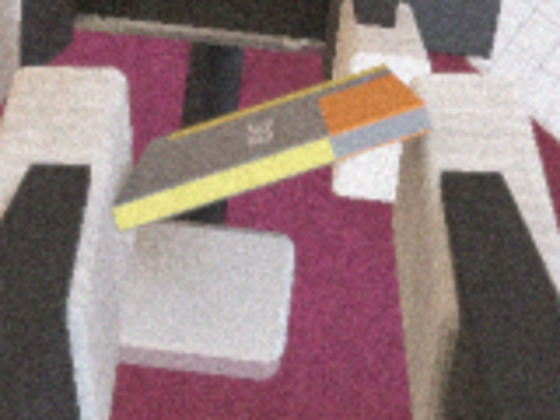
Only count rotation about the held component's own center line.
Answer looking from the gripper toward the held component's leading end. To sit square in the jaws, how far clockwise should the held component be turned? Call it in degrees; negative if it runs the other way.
20
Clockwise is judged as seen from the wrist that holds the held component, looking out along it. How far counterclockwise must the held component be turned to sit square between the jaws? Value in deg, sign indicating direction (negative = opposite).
-20
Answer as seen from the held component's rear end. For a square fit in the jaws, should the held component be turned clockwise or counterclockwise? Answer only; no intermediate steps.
clockwise
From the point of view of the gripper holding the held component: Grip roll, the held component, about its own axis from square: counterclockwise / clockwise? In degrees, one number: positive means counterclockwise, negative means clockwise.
20
